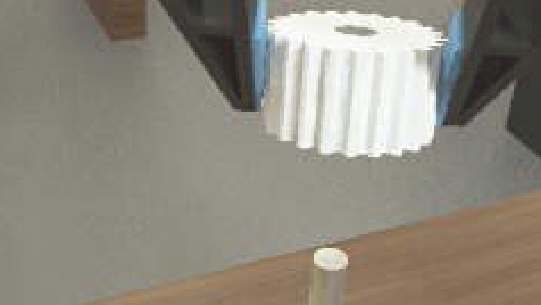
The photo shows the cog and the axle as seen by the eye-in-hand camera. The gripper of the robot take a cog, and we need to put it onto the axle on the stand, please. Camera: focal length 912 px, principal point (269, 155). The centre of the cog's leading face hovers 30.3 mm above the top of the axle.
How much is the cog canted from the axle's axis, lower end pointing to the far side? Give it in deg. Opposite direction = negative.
-13

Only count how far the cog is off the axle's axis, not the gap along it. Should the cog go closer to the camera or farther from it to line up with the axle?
Closer

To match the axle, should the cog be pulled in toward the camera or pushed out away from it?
Pulled in
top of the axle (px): (330, 258)
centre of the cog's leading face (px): (346, 126)
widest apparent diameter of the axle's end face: 34 px
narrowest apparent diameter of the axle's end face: 22 px
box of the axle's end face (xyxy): [313, 247, 347, 269]
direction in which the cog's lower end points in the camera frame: [-0.06, 0.93, 0.36]
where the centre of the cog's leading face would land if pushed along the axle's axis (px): (331, 252)
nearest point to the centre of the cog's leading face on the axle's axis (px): (345, 131)
